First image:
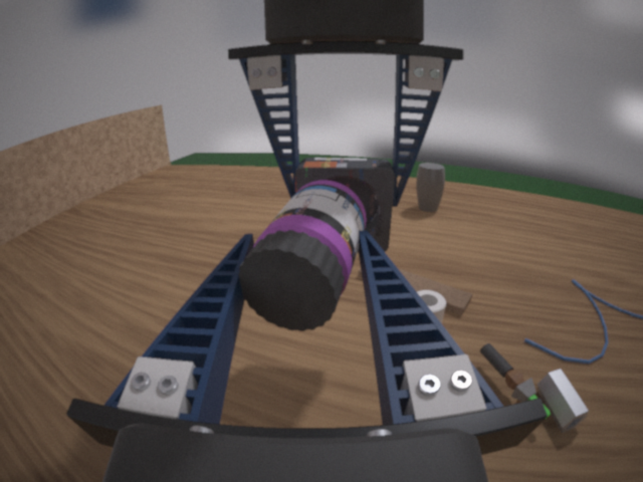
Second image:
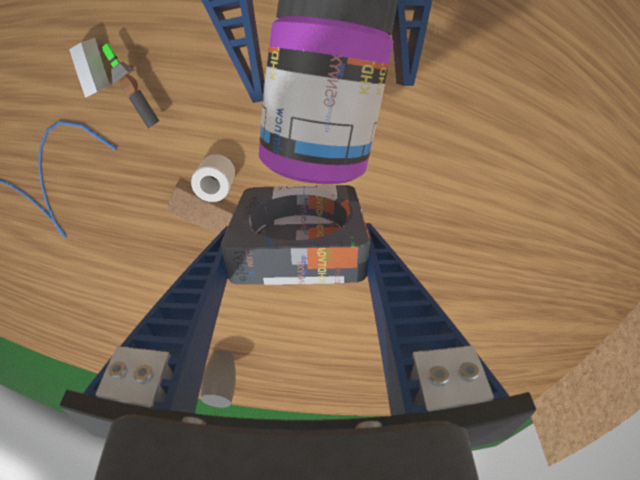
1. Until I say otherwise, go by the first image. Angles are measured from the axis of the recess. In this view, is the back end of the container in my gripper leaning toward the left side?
Yes
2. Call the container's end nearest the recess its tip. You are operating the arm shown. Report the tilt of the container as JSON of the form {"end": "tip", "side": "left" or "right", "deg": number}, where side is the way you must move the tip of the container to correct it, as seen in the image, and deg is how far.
{"end": "tip", "side": "left", "deg": 9}
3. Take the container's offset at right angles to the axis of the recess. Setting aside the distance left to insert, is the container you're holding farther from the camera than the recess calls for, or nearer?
Nearer
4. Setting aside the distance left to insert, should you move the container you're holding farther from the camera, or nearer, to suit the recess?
Farther
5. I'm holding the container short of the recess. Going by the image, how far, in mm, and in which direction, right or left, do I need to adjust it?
8 mm, right
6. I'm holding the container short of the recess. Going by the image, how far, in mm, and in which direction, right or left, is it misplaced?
8 mm, left
